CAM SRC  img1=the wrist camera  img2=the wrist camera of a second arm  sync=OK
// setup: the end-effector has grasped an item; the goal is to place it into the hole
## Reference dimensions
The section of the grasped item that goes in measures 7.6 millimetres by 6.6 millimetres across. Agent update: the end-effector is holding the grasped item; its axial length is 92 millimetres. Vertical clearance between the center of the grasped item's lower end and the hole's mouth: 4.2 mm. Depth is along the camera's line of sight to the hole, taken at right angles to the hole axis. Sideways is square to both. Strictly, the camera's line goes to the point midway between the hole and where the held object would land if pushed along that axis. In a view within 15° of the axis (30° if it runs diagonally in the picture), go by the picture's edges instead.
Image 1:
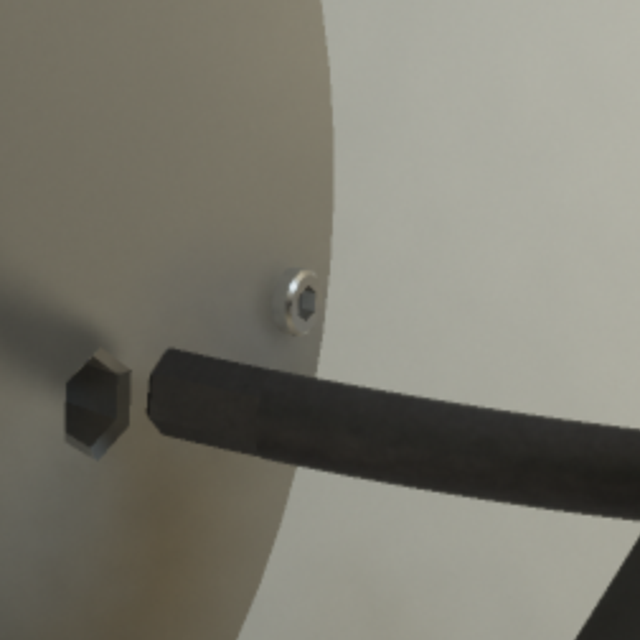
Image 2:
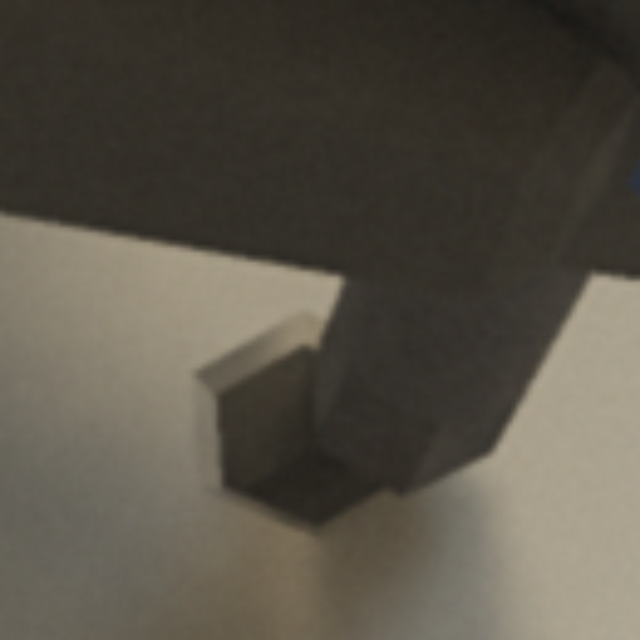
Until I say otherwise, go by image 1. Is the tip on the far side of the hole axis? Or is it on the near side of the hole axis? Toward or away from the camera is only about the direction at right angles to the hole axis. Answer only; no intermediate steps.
Far side
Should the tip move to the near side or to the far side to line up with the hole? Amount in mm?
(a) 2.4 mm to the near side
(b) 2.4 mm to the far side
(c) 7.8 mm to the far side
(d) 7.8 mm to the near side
a
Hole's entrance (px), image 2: [311, 423]
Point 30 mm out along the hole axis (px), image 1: [406, 497]
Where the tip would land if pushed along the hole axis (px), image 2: [402, 460]
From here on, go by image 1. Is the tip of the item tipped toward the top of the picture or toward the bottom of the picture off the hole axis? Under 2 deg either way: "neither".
Down
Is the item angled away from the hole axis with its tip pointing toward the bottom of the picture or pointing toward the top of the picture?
Down
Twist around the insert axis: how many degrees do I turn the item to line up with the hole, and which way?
5°, counterclockwise
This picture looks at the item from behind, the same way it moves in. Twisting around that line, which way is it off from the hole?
Clockwise.
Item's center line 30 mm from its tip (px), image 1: [505, 457]
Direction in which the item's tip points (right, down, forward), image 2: [-0.17, 0.29, 0.94]
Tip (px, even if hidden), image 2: [403, 402]
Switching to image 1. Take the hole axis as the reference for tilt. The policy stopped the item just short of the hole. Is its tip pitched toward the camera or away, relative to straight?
Its tip is pitched toward the camera.
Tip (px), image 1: [160, 390]
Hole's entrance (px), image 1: [98, 405]
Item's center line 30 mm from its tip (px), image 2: [543, 114]
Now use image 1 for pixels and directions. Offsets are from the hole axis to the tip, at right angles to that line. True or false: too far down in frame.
False
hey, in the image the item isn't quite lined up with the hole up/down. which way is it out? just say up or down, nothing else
up
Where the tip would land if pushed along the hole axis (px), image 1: [123, 378]
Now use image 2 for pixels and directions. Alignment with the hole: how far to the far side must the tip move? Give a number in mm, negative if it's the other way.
1.6
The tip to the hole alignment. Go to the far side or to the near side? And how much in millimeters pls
Far side, 1.6 mm
